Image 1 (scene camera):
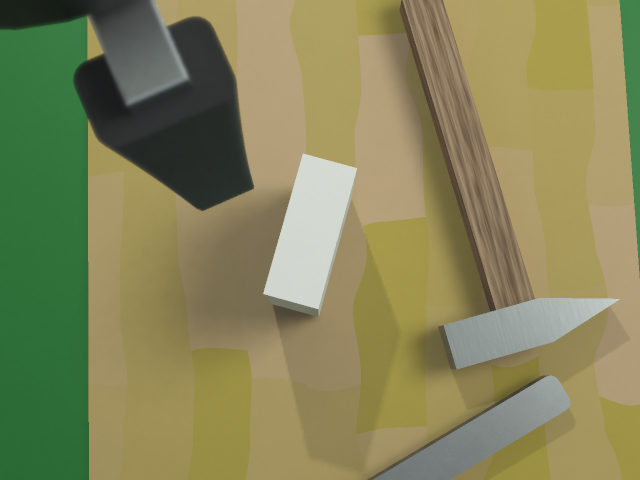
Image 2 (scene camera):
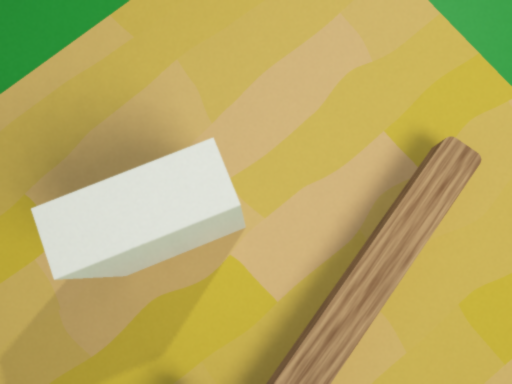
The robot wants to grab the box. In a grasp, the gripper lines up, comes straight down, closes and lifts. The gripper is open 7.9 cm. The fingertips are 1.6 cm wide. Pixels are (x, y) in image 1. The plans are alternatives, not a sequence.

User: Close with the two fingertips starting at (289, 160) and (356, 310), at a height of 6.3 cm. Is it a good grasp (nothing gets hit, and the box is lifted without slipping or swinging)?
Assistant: Yes.

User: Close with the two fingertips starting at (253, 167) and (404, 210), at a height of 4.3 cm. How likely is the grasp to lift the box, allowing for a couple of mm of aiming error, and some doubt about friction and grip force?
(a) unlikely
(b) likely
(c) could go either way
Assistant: b

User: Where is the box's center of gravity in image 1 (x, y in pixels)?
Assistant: (311, 241)

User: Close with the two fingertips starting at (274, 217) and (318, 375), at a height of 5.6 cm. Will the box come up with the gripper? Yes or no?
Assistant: No

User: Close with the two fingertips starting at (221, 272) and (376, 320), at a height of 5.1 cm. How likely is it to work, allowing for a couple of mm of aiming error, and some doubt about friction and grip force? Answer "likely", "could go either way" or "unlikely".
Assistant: likely

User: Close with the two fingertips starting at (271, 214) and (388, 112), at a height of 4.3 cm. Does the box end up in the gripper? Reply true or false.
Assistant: false

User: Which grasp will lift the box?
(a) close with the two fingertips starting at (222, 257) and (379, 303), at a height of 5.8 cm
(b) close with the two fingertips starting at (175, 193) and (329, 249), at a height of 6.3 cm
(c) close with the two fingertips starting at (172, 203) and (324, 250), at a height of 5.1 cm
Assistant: (a)

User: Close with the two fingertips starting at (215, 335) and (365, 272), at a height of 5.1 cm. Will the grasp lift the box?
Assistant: No
